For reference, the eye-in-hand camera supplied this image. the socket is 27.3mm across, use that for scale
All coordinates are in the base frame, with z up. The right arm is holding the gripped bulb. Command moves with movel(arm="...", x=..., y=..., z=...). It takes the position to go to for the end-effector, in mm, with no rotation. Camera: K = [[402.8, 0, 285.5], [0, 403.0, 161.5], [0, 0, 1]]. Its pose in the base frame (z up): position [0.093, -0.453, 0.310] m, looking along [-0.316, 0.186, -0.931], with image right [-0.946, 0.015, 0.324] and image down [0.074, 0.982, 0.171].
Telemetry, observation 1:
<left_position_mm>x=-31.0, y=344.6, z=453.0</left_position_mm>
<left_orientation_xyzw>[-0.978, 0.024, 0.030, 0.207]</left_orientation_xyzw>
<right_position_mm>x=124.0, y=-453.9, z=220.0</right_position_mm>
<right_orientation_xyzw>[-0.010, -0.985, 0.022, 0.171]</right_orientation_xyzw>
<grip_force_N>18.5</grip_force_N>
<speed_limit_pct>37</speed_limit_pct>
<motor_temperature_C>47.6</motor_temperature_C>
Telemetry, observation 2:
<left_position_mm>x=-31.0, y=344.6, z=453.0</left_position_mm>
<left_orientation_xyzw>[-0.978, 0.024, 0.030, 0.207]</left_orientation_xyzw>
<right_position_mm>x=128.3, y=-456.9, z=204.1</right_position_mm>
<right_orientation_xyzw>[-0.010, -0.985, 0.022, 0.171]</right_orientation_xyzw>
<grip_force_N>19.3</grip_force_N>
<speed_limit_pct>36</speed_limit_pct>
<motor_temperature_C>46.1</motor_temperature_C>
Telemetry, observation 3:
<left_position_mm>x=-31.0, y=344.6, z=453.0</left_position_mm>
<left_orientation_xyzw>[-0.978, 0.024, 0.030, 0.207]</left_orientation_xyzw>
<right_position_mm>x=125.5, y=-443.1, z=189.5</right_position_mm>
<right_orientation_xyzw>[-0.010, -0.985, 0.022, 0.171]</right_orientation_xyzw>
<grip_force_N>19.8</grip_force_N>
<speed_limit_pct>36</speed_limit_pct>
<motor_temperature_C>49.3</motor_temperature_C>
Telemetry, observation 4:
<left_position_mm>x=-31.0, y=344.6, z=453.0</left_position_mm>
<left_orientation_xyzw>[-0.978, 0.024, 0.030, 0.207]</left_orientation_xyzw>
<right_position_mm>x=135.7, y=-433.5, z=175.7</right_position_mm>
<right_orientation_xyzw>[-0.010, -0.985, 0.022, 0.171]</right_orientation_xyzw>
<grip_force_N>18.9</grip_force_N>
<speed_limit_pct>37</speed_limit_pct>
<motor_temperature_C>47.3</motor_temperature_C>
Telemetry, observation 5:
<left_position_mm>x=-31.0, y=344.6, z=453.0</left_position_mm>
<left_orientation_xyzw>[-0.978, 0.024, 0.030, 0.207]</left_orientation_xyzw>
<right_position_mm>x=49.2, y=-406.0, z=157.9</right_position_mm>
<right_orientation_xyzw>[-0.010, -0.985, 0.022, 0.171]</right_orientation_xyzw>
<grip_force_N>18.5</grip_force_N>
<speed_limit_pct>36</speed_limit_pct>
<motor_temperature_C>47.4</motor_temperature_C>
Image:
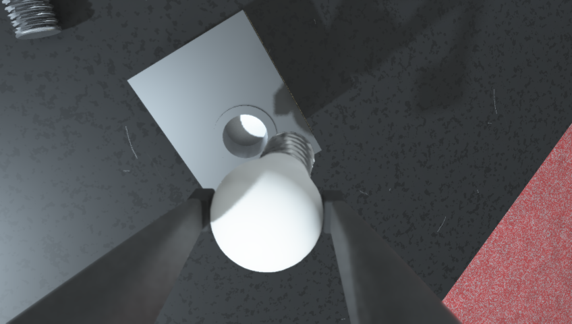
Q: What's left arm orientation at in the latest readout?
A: [-0.978, 0.024, 0.030, 0.207]
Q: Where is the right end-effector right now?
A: x=49.2, y=-406.0, z=157.9
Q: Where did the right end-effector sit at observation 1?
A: x=124.0, y=-453.9, z=220.0
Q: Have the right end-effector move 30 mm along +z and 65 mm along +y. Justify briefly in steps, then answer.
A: Now at x=49.2, y=-406.0, z=157.9
Move by x=0.0, y=65.0, z=30.0
x: 49.2 + 0.0 = 49.2
y: -406.0 + 65.0 = -341.0
z: 157.9 + 30.0 = 187.9
Answer: movel(arm="right", x=49.2, y=-341.0, z=187.9)
